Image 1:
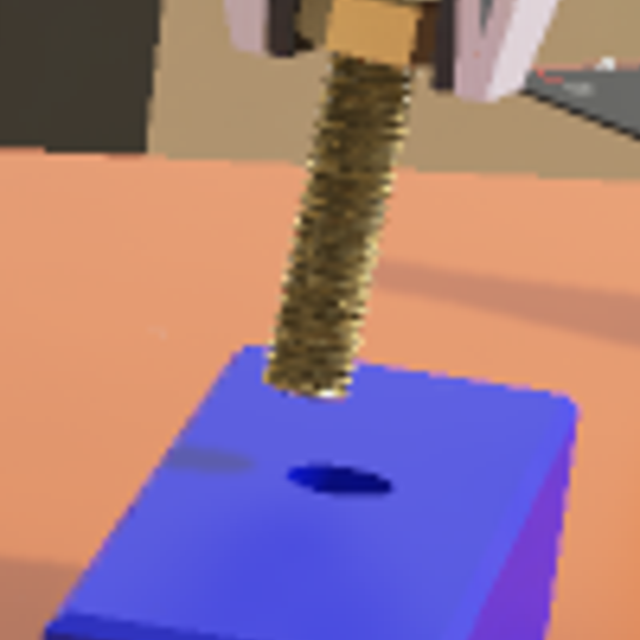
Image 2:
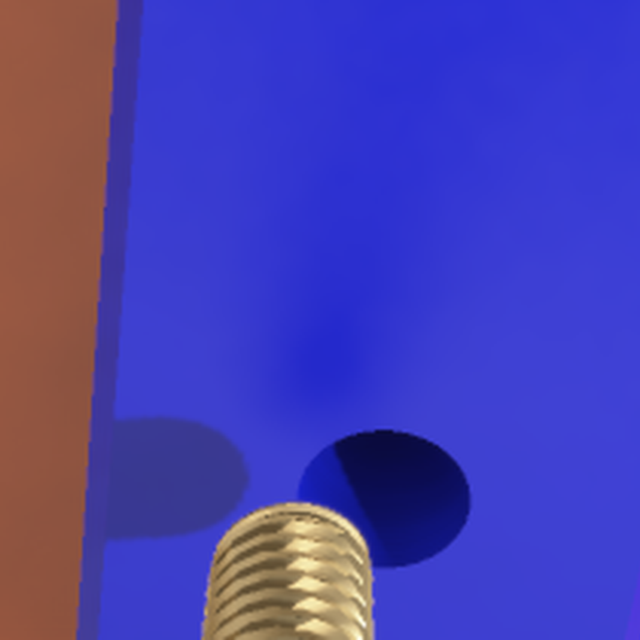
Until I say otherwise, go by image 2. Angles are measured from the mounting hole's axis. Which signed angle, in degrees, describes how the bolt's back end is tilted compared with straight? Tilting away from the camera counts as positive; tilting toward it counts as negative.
-3°

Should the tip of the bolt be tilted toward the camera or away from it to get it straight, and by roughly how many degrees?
Toward the camera, 3°

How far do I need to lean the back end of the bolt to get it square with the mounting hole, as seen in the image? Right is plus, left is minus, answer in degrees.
-4°

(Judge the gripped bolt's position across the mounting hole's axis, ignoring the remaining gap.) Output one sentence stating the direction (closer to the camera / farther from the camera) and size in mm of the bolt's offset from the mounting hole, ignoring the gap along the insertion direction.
The bolt is 1.8 mm closer to the camera.

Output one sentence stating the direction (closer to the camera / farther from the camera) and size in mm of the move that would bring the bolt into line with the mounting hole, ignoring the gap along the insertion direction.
Move it 1.8 mm farther from the camera.

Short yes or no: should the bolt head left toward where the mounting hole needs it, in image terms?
No

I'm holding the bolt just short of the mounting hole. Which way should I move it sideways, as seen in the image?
Right.
